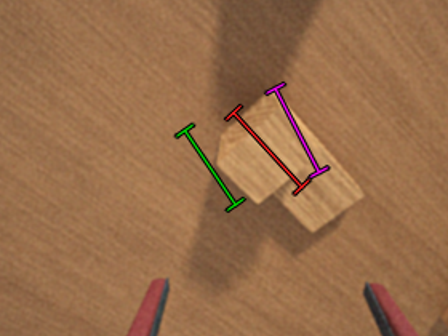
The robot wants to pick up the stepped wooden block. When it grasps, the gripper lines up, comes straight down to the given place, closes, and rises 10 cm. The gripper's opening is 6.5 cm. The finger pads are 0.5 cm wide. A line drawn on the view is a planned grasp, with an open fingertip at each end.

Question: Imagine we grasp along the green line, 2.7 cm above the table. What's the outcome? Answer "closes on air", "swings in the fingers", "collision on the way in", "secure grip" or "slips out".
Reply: closes on air
